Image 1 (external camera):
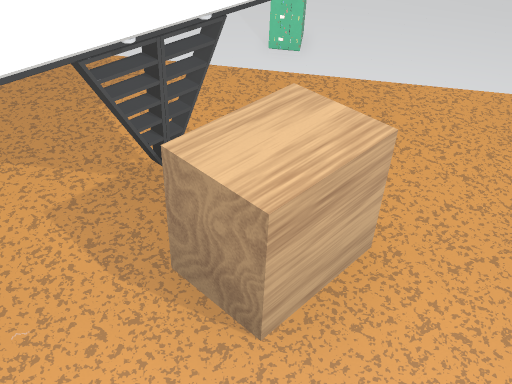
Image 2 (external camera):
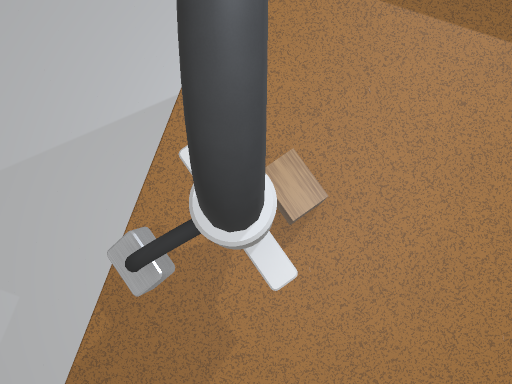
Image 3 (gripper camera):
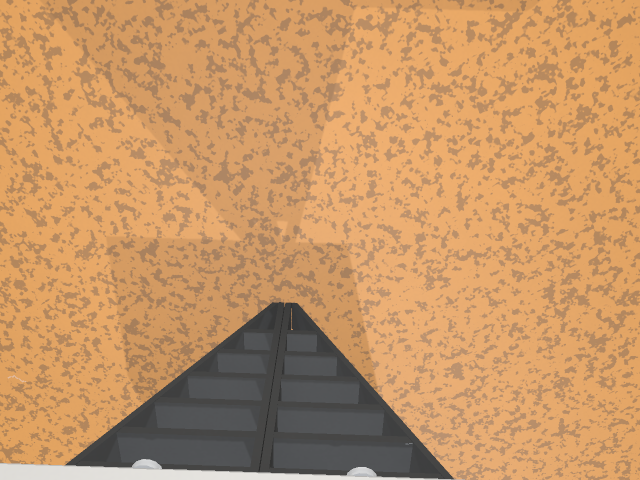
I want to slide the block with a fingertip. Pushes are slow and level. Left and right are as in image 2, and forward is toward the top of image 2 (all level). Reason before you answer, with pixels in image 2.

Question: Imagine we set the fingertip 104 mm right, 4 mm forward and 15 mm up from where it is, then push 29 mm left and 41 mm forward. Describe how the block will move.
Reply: Center of mass: (291, 188)
Path: (336, 219) to (309, 182)
Looking along the push, its line passes 20 mm right of the center of mass.
Pushing on the right turns it counterclockwise.
Answer: It slides, and turns counterclockwise by about 40° (seen from above).
